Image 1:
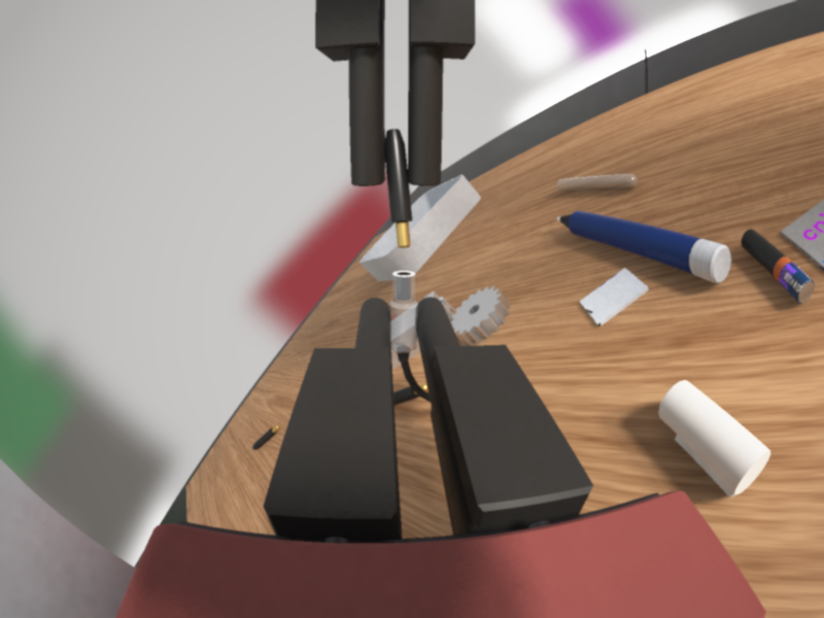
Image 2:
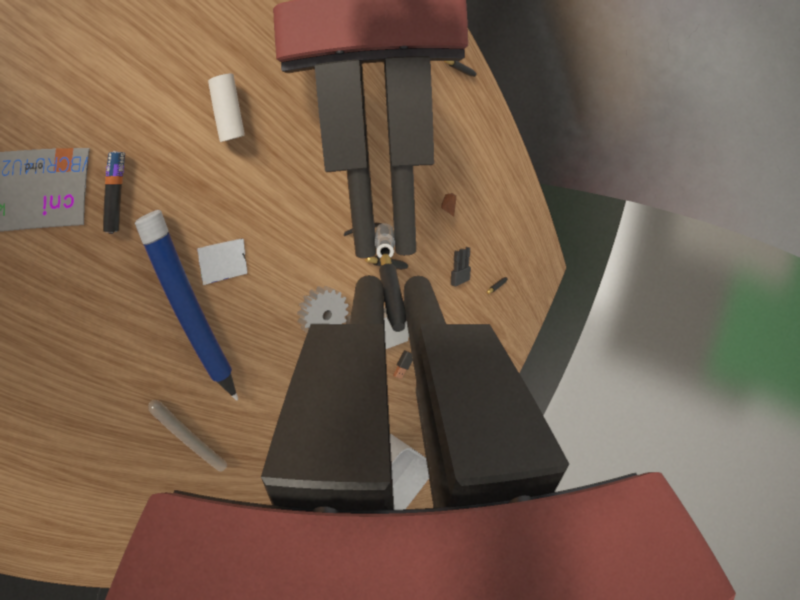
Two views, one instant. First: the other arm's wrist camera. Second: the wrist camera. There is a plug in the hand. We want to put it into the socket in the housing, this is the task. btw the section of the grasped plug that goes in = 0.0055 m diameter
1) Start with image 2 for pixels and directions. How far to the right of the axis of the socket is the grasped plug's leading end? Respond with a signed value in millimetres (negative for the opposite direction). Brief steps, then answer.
Tip at (385, 257), socket at (385, 251)
Gap along the axis ≈ 11.5 mm
Pushed straight in, it lands at (385, 249)
Its miss has a component of 0.1 px left
Scale that way ≈ 1.74 px/mm
Offset = 0.1 / 1.74 = 0.1 mm
Answer: -0.1
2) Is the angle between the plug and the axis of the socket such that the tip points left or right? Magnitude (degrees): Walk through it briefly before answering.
Tip at (385, 257)
50 mm back along its center line: (398, 325)
If it were straight, that would be at (386, 305)
The difference has a component of 11.9 px right
At about 2.33 px/mm, that's 11.9 / 2.33 = 5.1 mm
Its back end leans asin(5.1 / 50) = 6° that way, so its tip points left
Answer: left, 6 degrees
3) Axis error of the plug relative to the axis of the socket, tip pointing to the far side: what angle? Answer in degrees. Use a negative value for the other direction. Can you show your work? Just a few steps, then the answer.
If it were straight, the plug would be seen about 24° from end-on
It's seen about 37° from end-on
Its back end leans 37 - 24 = 13° to the far side, so its tip points to the near side
Answer: -13
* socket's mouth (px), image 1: (403, 273)
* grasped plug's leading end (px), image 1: (404, 247)
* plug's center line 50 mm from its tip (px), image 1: (393, 133)
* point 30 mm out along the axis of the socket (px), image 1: (404, 203)
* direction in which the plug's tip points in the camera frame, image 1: [0.09, 0.98, 0.16]
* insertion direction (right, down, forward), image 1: [-0.01, 0.92, 0.38]
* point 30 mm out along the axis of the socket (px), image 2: (385, 274)
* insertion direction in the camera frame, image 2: [-0.05, -0.53, 0.85]
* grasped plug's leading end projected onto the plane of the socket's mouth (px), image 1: (404, 274)
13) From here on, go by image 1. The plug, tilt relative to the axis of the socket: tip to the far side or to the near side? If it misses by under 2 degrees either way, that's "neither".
near side
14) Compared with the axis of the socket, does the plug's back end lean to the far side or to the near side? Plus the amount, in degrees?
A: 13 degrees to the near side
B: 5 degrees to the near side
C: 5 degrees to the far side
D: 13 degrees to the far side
D
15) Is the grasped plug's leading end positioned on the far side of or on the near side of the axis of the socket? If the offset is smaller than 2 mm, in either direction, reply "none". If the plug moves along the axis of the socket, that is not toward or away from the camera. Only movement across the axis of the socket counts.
none
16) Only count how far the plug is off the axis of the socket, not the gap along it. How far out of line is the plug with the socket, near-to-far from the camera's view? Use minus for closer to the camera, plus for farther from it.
-1.3 mm
